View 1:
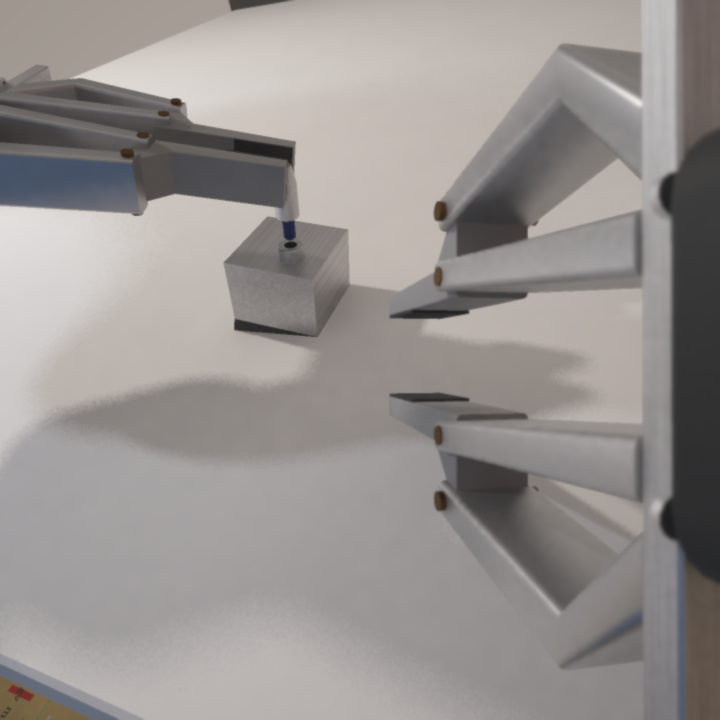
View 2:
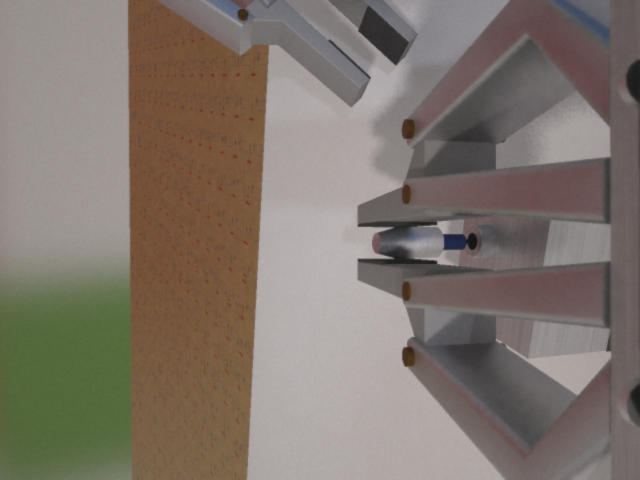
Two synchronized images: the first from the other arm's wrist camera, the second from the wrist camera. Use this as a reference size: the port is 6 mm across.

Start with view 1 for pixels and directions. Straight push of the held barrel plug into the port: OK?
Yes. It's lined up and straight, so guide it straight in.
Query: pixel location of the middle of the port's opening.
(290, 244)
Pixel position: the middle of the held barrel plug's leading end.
(290, 238)
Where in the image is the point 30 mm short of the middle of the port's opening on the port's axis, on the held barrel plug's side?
(283, 180)
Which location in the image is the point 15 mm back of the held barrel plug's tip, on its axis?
(286, 206)
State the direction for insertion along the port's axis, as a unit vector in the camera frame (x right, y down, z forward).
[0.02, 0.74, 0.67]
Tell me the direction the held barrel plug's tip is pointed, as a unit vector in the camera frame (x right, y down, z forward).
[0.02, 0.74, 0.67]
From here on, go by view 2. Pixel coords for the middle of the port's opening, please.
(472, 241)
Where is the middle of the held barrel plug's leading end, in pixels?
(463, 241)
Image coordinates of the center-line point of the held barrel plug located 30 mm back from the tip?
(384, 243)
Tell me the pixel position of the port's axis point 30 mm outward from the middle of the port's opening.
(394, 242)
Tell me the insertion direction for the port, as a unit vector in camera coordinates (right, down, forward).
[0.94, -0.01, 0.33]
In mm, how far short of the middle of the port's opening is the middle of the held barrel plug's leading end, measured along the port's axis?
3.4 mm
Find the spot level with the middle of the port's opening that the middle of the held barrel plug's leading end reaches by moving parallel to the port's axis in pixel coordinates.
(472, 241)
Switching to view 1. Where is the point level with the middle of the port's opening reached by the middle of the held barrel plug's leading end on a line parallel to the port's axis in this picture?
(290, 244)
